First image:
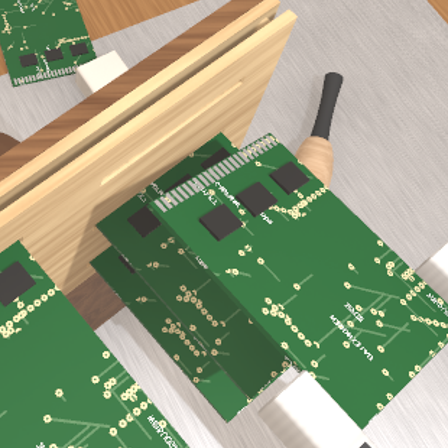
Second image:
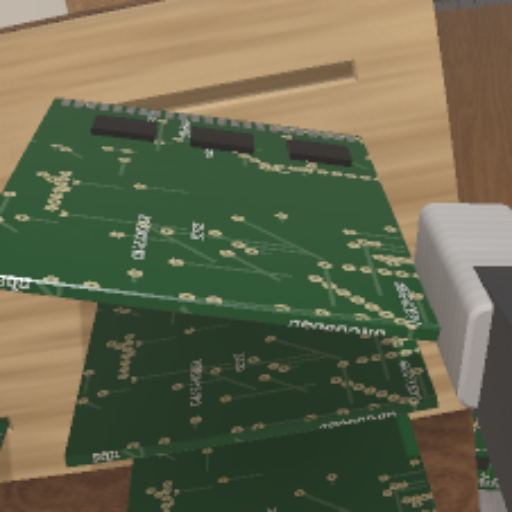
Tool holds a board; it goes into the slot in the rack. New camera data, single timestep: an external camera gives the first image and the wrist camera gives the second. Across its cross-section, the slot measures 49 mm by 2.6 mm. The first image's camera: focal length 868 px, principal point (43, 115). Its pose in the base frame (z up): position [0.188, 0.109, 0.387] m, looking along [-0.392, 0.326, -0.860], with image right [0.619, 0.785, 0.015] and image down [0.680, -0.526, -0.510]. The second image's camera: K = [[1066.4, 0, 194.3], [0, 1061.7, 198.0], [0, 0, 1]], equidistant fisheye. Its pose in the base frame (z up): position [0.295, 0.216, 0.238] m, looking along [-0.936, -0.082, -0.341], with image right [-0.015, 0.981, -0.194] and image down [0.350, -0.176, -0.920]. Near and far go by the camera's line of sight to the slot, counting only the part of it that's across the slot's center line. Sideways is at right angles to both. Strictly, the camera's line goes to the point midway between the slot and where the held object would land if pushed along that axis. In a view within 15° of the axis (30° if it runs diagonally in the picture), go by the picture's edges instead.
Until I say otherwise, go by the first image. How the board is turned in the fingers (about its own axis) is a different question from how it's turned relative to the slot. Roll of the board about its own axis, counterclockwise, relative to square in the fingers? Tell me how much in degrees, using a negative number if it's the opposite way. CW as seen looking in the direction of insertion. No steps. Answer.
-6

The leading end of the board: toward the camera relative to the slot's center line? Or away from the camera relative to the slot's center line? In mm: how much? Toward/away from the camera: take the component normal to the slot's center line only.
away, 0.1 mm

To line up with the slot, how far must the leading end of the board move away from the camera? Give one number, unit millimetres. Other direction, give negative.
-0.1

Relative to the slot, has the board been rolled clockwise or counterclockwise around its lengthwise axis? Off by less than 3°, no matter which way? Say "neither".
clockwise

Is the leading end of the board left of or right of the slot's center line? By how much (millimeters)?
left, 0.1 mm
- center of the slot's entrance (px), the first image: (175, 129)
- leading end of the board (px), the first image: (211, 167)
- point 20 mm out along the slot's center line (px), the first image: (229, 184)
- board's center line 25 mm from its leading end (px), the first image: (283, 240)
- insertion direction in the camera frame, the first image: [-0.62, -0.68, 0.39]
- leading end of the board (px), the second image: (208, 120)
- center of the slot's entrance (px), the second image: (208, 97)
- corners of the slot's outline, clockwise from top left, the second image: (65, 117), (351, 63), (354, 78), (68, 131)
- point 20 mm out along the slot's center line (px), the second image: (208, 131)
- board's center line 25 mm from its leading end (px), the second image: (206, 173)
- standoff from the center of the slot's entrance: 13.7 mm
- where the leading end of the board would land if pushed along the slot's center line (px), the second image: (208, 98)
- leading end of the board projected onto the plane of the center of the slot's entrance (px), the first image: (174, 129)
